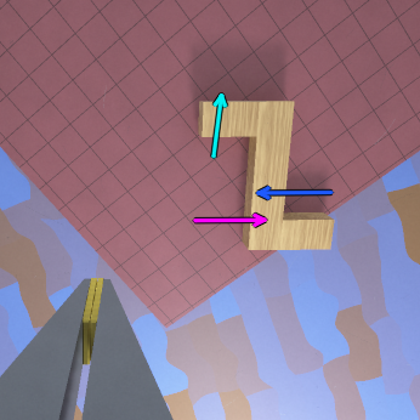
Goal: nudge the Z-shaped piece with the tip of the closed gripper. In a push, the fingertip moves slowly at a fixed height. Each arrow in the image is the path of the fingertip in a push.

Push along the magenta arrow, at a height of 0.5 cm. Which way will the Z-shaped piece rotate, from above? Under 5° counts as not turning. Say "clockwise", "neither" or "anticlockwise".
anticlockwise
